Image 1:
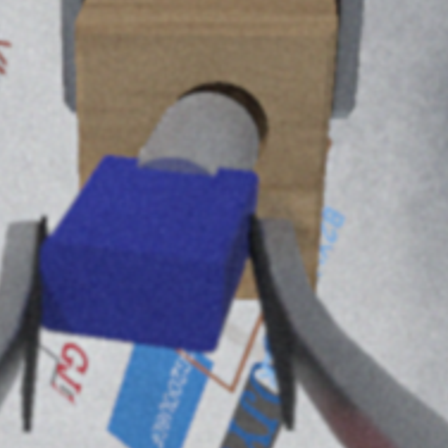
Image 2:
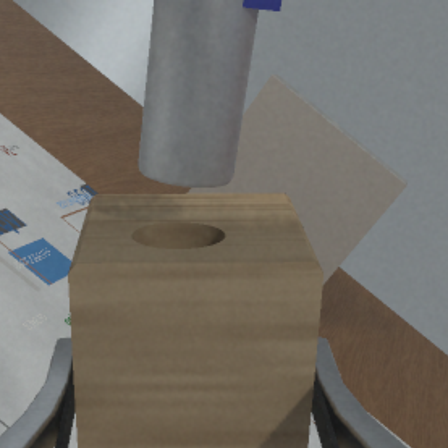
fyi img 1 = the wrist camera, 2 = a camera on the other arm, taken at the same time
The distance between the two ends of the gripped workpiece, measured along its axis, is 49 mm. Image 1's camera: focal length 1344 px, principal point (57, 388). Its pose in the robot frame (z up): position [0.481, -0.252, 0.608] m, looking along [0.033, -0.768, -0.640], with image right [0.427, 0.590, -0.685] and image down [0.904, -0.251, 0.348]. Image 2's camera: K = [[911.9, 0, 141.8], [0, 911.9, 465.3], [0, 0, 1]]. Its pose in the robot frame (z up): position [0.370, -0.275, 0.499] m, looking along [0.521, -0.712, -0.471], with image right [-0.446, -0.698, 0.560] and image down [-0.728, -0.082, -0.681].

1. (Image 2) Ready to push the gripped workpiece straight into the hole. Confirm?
Not yet. Swing the gripped workpiece's rear end 7° left, pivoting on its tip. Shift the gripped workpiece 1 mm left and 2 mm farther from the camera. Then push it straight in.

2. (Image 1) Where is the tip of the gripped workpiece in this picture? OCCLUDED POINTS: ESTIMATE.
(207, 142)

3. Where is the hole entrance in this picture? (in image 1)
(217, 131)

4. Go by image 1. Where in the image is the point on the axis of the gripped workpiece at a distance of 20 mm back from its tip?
(180, 196)

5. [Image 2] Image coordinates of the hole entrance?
(178, 235)

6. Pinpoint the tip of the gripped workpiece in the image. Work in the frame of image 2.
(185, 174)

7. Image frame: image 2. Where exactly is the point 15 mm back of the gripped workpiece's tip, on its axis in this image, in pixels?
(199, 62)

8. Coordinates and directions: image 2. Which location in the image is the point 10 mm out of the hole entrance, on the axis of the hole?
(178, 166)

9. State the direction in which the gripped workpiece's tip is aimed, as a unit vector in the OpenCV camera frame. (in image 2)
[-0.10, 0.84, 0.53]

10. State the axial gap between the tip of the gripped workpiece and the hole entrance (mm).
9

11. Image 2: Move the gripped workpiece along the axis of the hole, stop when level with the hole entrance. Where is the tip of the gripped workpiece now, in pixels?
(184, 238)

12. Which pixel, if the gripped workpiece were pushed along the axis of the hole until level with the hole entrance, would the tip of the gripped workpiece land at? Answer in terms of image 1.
(210, 118)
